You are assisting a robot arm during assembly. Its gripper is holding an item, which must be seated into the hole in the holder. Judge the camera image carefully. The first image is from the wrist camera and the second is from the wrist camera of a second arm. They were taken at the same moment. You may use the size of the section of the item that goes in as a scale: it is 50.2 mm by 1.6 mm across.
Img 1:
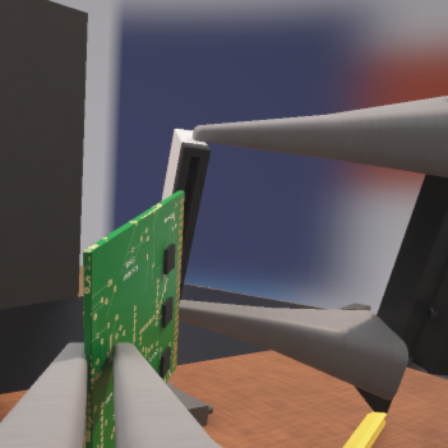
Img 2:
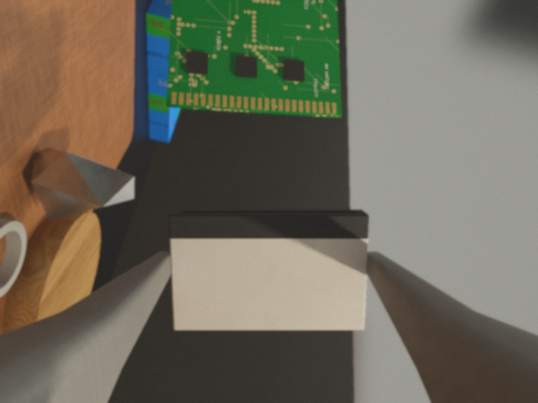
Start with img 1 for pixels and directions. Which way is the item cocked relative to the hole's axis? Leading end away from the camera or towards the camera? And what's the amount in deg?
9 degrees away

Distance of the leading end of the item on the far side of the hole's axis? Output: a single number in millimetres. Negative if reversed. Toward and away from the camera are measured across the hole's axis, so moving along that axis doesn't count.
+2.3

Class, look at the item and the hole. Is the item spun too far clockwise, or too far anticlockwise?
anticlockwise

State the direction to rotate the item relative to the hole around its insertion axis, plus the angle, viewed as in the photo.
clockwise, 8°

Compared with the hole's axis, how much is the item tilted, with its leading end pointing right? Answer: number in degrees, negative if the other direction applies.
+19
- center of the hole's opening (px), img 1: [179, 238]
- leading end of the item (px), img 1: [177, 283]
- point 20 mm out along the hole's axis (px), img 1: [186, 260]
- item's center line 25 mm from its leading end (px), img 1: [147, 317]
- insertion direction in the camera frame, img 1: [0.05, -0.37, 0.93]
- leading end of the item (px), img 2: [256, 111]
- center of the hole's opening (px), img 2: [269, 211]
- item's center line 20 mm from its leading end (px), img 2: [256, 48]
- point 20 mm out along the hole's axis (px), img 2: [269, 142]
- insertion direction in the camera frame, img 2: [0.00, 0.99, 0.17]
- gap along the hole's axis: 28.8 mm
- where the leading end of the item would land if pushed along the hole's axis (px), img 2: [257, 210]
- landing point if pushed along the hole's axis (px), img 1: [170, 247]

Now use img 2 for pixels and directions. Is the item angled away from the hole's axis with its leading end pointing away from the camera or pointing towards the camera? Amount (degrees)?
21 degrees towards

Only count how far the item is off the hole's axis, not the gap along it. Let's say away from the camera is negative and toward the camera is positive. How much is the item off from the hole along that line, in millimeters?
-2.5 mm
